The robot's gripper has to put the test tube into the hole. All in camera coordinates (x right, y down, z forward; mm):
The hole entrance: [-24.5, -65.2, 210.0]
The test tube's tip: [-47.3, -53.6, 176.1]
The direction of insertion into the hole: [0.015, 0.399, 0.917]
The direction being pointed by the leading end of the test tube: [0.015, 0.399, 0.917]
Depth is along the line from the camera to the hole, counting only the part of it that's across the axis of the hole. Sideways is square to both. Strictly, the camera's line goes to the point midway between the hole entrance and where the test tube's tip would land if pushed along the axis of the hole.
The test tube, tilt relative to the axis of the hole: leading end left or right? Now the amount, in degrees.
0°

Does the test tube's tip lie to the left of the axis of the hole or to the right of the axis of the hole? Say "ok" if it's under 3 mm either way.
Left

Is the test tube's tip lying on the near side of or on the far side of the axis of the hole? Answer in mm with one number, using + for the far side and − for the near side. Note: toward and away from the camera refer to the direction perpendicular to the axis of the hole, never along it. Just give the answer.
-17
